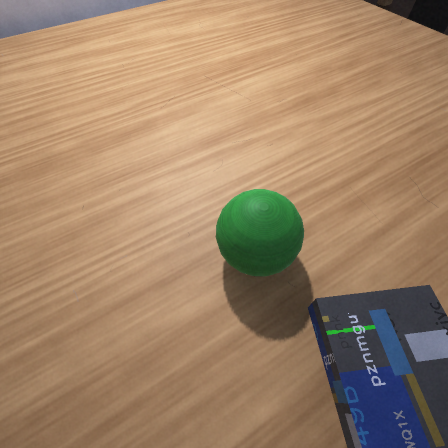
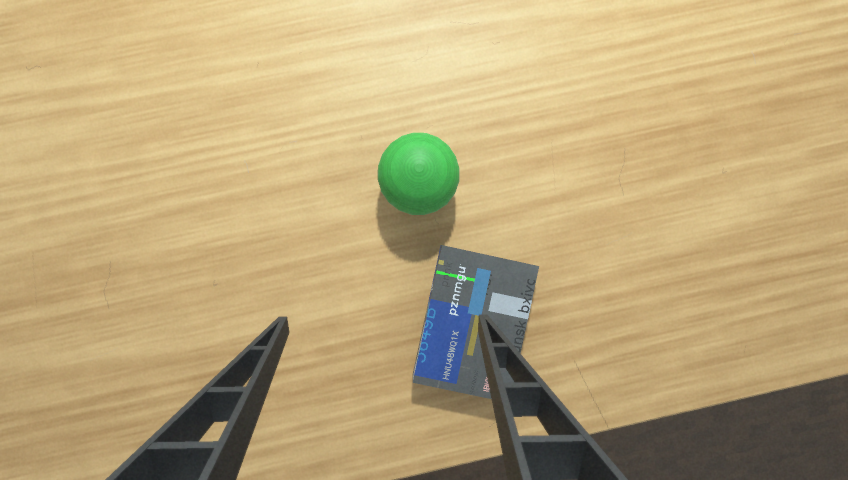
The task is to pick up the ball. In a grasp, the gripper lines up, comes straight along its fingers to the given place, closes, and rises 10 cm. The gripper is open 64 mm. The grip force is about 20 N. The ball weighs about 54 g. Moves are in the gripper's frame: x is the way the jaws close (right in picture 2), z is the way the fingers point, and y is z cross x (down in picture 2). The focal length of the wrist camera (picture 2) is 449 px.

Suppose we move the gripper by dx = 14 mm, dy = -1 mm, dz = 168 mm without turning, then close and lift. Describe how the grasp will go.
It's held firmly, and lifts cleanly.

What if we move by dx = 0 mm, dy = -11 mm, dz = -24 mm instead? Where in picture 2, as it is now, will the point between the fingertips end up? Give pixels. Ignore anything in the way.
(377, 340)

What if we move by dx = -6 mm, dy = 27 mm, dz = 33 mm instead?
(376, 330)
